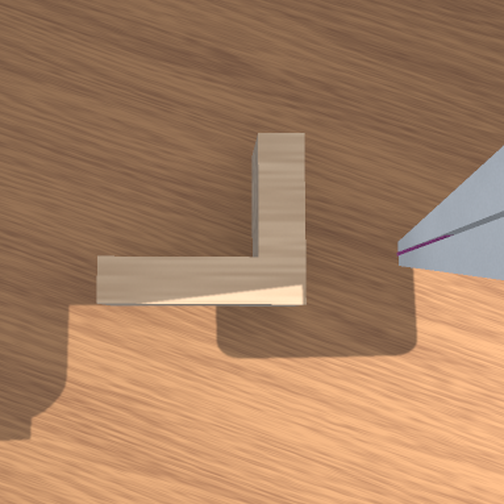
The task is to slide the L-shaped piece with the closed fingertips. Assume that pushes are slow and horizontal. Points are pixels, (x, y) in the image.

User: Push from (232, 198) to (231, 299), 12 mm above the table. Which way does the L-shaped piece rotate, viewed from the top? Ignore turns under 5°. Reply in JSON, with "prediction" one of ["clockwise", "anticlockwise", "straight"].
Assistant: {"prediction": "straight"}
